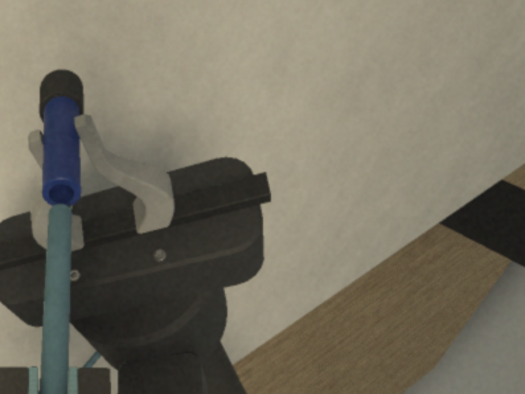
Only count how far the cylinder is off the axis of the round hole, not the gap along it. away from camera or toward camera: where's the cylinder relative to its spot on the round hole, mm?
away from camera, 2.7 mm
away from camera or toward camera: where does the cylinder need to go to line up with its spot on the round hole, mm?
toward camera, 2.7 mm
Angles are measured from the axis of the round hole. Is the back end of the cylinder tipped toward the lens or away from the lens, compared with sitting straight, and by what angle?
Toward the lens, 2°
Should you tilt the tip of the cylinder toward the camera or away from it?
toward
